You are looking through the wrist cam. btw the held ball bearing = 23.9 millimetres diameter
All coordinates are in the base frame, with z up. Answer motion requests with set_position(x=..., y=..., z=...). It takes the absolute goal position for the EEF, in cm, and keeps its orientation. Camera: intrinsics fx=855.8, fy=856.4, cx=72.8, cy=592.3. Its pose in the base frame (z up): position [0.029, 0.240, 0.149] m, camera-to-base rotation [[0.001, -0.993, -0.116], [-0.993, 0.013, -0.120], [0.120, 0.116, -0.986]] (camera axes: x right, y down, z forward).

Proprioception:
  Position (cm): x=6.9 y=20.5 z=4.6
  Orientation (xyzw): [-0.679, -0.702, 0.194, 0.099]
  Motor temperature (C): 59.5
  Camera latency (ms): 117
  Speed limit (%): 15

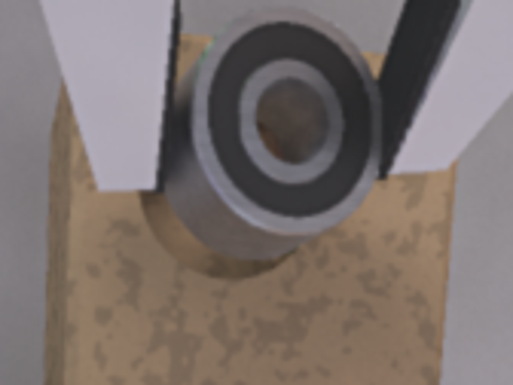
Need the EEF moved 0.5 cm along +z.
set_position(x=6.9, y=20.5, z=5.1)
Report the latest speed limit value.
15%
